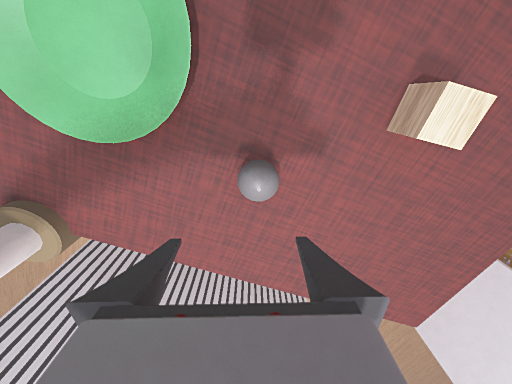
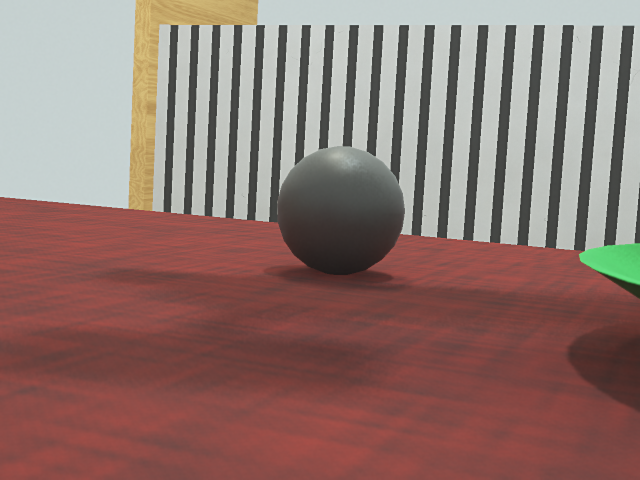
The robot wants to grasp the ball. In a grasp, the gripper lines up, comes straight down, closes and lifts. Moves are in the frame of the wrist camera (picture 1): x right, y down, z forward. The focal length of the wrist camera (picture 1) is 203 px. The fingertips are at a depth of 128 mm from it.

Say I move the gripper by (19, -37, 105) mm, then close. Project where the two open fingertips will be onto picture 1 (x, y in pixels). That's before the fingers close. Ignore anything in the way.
(231, 186) and (294, 185)

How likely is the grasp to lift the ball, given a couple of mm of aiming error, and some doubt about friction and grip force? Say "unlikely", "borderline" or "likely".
borderline
